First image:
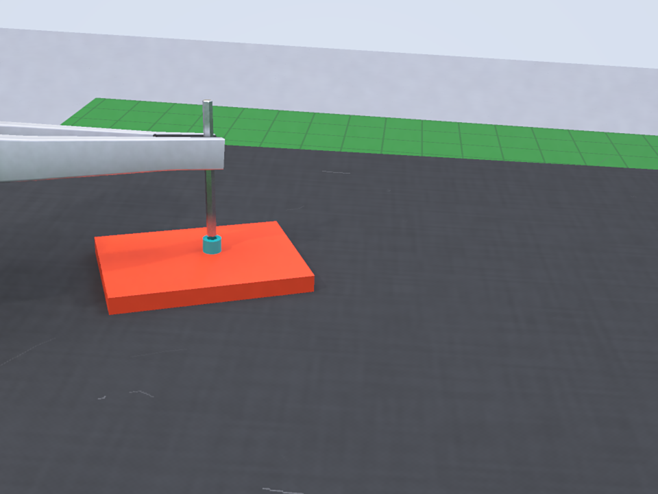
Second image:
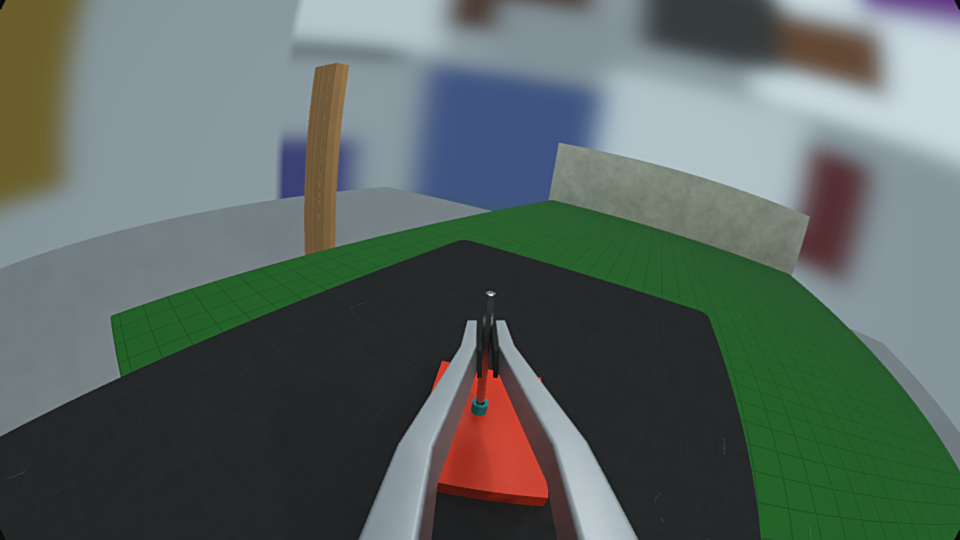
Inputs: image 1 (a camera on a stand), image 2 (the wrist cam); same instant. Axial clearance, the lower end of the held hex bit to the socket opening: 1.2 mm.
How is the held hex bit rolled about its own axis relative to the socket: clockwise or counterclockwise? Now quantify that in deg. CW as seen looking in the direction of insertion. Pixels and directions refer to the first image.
Unclear from this view: somewhere between 2° clockwise and 26° counterclockwise. A closer look or another angle would help.
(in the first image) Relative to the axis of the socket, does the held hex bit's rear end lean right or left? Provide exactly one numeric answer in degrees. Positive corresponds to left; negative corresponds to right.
1
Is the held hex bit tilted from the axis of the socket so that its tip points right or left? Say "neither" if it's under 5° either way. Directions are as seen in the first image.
neither
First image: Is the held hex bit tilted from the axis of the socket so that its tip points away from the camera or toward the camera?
toward
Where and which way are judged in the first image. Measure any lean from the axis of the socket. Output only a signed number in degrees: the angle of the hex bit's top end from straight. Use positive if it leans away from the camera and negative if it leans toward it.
4
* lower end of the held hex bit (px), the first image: [211, 235]
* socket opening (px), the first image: [211, 238]
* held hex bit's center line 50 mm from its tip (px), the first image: [208, 131]
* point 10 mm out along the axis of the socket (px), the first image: [211, 218]
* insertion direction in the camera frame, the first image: [-0.04, 0.91, 0.41]
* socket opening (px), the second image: [480, 402]
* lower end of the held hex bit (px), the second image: [480, 400]
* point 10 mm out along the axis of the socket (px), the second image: [483, 388]
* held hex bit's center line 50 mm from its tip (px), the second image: [488, 321]
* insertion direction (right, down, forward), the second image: [-0.14, 0.92, 0.35]
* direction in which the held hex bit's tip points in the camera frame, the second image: [-0.07, 0.93, 0.35]
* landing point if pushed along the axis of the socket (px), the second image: [479, 402]
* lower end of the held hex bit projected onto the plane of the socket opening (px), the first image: [211, 237]
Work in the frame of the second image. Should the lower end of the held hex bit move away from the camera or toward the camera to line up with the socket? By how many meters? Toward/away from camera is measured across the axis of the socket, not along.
away, 0.0001 m
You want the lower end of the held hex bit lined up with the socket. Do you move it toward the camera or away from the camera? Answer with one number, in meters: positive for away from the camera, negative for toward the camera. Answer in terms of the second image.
0.0001
